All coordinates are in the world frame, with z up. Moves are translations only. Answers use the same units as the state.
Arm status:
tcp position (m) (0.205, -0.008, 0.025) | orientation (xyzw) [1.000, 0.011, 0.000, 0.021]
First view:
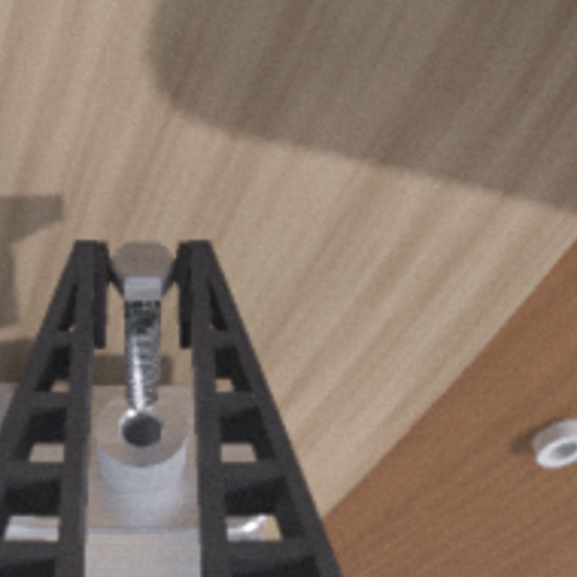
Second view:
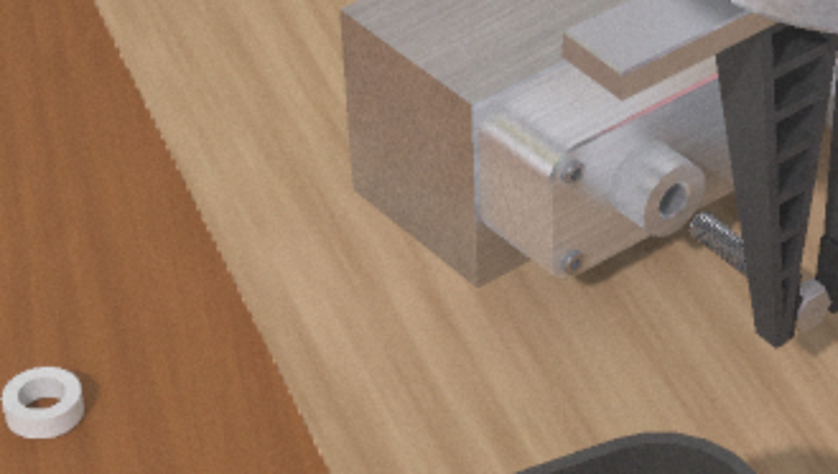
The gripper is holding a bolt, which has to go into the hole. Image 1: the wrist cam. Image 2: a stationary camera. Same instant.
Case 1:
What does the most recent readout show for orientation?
[1.000, 0.011, 0.000, 0.021]
